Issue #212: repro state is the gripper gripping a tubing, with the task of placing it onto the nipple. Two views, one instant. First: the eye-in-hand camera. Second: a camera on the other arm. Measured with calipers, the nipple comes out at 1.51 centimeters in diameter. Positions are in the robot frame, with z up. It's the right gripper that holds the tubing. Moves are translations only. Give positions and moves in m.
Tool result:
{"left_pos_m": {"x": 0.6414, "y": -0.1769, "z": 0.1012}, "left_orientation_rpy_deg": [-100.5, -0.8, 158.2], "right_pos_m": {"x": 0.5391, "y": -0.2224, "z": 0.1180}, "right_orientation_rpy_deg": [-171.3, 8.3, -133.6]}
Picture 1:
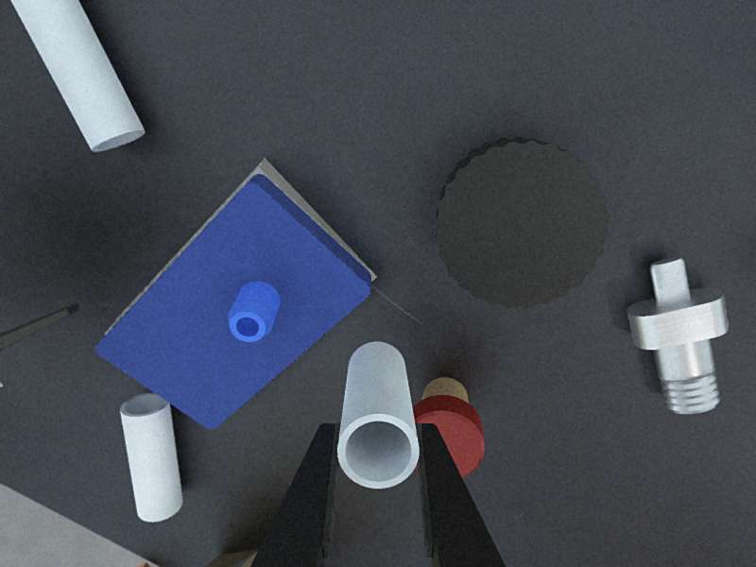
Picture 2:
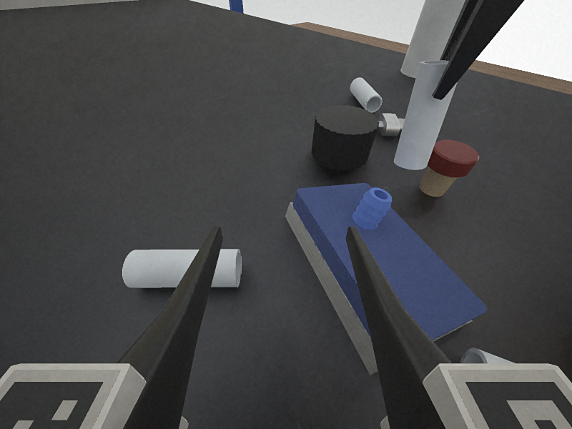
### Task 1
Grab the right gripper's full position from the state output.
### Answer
{"x": 0.5391, "y": -0.2224, "z": 0.1180}

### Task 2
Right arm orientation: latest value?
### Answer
[-171.3, 8.3, -133.6]
